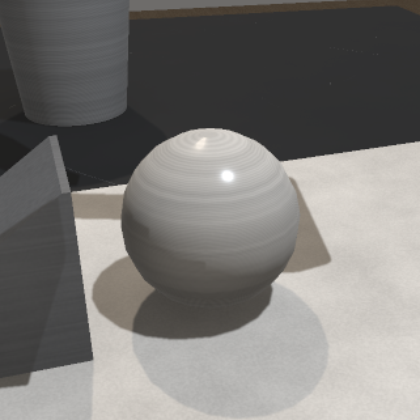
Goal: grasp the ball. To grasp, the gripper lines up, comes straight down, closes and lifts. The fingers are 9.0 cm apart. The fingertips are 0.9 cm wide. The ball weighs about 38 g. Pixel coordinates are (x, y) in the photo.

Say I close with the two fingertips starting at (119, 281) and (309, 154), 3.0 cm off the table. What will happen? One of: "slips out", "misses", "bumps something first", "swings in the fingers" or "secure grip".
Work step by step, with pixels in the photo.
Way in: clear.
The fingers overlap it by 2.0 cm from their tips.
Width at the pads: 4.6 cm
Once gripped, the pads press on it about 15° from head-on.
Weight: about 38 g
Center of mass: (210, 219), 0.7 cm horizontally from the middle of where it's gripped
The pads can hold that.
Answer: secure grip
